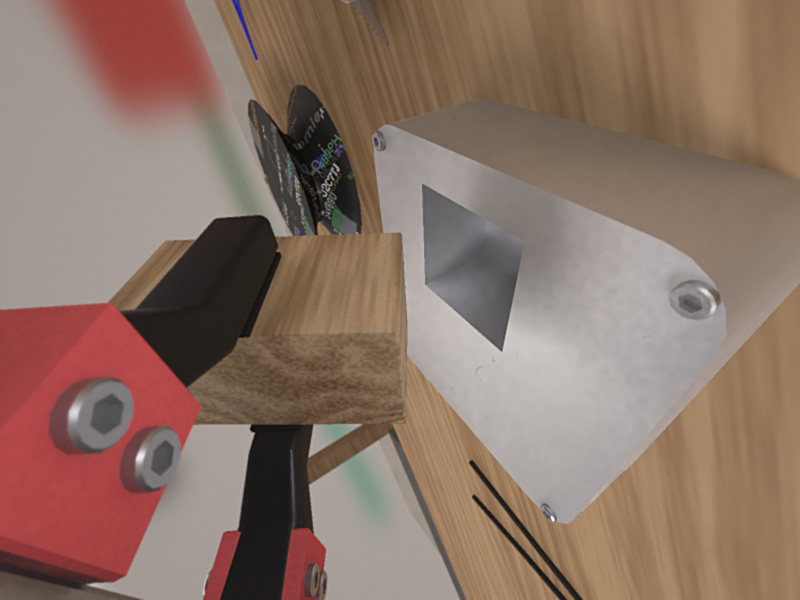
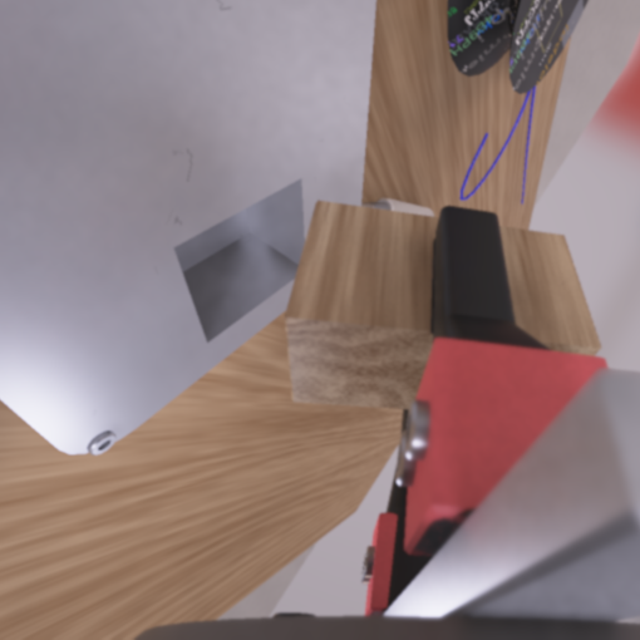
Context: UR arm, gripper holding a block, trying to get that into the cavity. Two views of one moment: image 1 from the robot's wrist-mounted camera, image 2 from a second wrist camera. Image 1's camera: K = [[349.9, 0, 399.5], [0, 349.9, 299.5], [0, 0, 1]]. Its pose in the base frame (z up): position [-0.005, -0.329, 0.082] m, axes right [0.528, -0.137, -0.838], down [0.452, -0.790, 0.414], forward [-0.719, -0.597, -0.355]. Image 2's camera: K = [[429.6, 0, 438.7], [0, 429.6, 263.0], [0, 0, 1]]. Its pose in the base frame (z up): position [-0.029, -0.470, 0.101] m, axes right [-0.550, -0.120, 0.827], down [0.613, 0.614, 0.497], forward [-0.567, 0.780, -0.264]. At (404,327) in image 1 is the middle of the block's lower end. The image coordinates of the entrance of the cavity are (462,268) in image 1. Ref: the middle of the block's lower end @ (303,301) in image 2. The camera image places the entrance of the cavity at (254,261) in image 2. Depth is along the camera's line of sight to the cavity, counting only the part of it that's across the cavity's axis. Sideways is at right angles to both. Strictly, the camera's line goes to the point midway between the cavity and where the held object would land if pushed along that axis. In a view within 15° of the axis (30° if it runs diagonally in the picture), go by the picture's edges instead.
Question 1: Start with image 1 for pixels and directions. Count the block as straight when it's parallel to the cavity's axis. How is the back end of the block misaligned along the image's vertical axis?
Tilted up
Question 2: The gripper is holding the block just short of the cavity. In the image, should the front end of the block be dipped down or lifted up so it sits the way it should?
up
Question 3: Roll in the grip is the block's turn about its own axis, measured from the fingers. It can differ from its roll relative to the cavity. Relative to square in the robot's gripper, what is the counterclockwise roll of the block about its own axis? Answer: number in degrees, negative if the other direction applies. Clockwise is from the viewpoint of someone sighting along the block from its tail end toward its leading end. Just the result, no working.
0.3
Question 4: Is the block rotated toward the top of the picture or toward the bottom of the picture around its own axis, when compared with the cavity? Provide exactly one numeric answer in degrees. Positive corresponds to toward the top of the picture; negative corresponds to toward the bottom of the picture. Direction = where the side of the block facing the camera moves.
0.0
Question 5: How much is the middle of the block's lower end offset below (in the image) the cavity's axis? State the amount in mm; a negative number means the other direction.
6
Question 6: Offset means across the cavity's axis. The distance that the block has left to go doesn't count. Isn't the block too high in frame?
No
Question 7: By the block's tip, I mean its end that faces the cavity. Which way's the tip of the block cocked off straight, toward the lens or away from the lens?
Toward
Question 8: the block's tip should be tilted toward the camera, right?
no
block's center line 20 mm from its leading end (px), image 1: (322,328)
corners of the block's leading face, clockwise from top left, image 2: (315,202), (315,291), (291,399), (284,316)
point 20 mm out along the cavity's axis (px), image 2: (313,302)
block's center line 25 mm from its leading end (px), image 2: (413,312)
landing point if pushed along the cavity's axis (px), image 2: (238,255)
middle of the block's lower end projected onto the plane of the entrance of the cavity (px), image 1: (471,291)
